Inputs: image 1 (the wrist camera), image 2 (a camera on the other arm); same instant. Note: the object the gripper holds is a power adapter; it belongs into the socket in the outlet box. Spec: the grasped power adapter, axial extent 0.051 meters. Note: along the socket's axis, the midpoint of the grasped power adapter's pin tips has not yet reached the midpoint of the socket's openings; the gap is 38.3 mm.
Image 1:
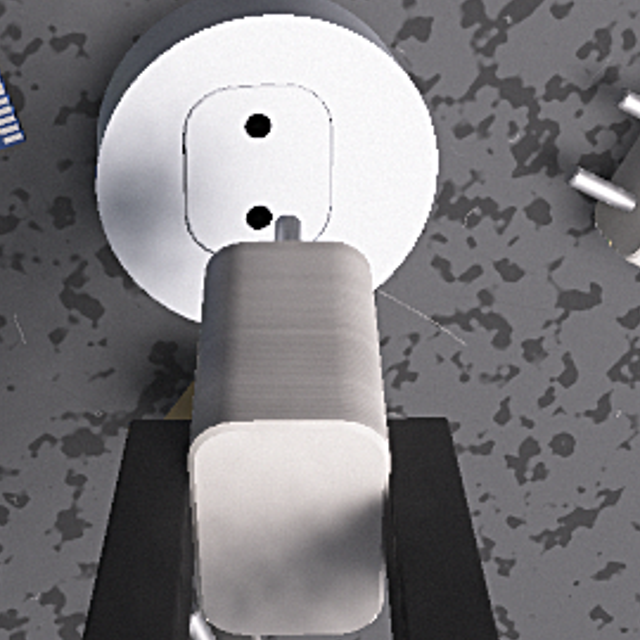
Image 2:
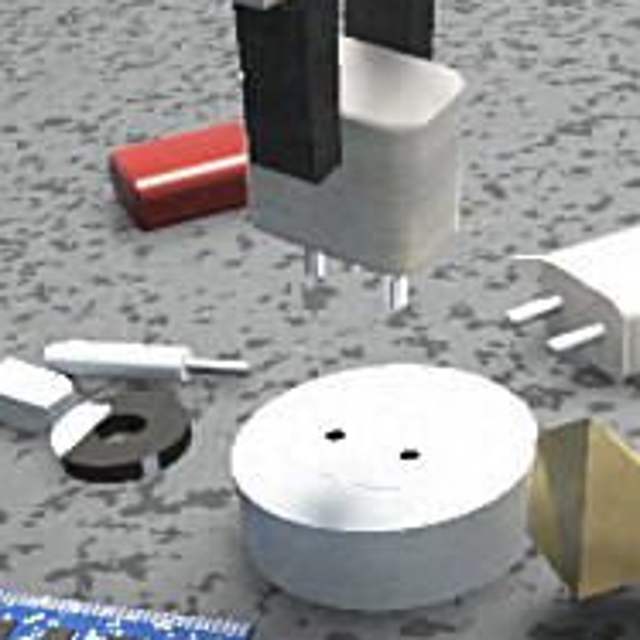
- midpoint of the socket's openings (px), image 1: (258, 172)
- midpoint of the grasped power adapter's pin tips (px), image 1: (288, 270)
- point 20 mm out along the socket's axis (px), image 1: (272, 219)
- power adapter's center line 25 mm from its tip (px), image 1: (289, 385)
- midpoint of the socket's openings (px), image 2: (371, 445)
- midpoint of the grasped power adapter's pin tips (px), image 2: (354, 287)
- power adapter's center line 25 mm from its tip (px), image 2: (353, 187)
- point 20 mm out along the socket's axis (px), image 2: (363, 365)
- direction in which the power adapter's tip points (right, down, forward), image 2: [-0.01, 0.67, 0.74]
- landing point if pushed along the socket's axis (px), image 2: (372, 445)
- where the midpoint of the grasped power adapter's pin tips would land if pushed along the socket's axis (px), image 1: (258, 172)

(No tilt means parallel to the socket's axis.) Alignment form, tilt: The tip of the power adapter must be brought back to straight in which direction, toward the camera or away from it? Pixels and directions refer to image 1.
The tip must be brought back 9° away from the camera.

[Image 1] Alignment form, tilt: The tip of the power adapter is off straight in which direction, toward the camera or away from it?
The tip is off straight by 9° toward the camera.

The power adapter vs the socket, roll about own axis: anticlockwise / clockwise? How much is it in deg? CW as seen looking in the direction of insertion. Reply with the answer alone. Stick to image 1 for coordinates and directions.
1° anticlockwise
